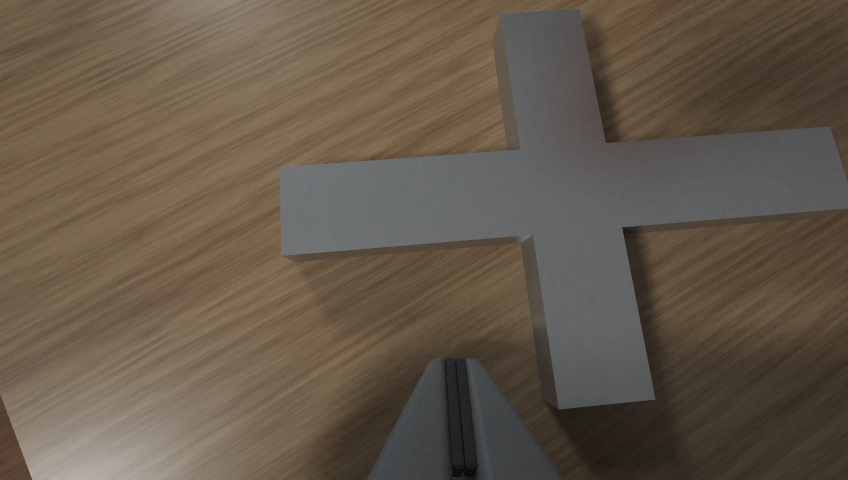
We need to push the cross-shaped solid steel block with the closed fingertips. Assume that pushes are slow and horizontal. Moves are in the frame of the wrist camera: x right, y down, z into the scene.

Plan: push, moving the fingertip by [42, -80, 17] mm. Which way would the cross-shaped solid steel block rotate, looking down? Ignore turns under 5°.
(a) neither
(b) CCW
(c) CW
c

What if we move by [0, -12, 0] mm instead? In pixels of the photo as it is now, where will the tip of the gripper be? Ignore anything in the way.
[454, 311]

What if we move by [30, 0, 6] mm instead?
[567, 354]

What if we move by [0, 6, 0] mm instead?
[454, 387]
